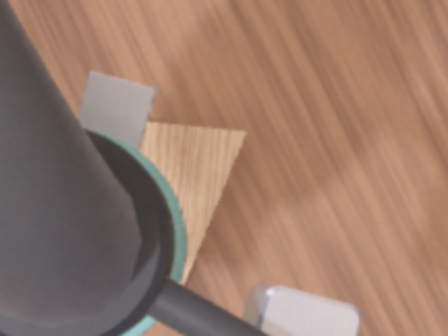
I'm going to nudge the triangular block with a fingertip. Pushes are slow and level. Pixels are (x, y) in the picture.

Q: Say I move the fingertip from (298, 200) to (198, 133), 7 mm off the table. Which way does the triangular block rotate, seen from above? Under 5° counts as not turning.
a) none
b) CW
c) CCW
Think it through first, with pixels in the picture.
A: In the picture, it goes mostly left.
The center of mass is at (184, 189).
The push's line passes above the center of mass.
Pushing left, above the center of mass, turns it counterclockwise.
Answer: c
